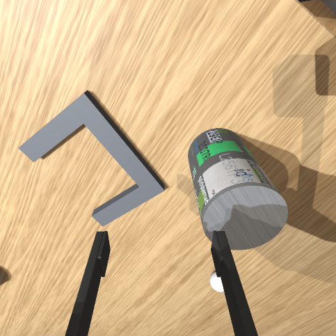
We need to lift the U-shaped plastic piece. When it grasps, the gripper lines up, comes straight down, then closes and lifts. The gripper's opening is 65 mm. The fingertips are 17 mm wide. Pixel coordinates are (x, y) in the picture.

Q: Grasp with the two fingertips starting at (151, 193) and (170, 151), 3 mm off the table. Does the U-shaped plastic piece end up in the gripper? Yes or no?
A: No
